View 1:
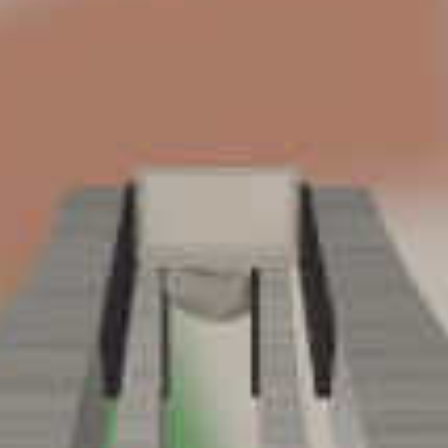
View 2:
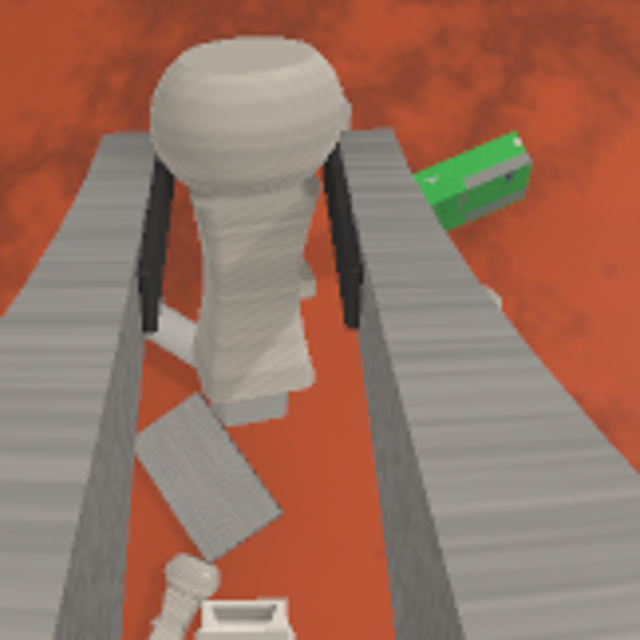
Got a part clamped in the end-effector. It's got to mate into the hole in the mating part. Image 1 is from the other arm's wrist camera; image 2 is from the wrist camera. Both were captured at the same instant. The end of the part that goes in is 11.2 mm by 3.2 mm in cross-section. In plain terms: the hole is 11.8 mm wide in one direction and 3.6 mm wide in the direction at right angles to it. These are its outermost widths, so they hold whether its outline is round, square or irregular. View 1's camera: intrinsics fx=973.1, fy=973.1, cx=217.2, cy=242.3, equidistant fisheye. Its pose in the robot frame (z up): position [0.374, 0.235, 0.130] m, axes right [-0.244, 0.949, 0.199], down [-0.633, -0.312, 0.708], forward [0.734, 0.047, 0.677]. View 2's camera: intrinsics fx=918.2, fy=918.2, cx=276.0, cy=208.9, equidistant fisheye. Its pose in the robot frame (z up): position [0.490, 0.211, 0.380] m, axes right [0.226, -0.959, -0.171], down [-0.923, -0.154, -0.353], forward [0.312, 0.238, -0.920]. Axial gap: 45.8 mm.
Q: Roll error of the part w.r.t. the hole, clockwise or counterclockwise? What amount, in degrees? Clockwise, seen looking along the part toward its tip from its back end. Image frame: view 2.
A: 12 degrees counterclockwise
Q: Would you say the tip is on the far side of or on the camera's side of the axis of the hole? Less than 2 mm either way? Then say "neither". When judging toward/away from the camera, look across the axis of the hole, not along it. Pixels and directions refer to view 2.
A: far side
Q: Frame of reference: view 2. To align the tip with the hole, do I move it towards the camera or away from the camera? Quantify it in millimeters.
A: 3.5 mm towards
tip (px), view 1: (206, 260)
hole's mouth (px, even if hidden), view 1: (217, 242)
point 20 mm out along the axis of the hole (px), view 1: (217, 261)
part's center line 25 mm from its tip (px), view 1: (209, 277)
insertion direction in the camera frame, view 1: [0.00, -0.15, -0.99]
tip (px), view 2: (253, 415)
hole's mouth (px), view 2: (244, 614)
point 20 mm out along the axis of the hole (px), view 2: (242, 545)
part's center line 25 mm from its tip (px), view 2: (250, 272)
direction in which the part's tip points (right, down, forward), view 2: [0.00, 0.85, 0.52]
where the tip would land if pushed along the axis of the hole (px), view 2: (254, 597)
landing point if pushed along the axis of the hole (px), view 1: (203, 215)
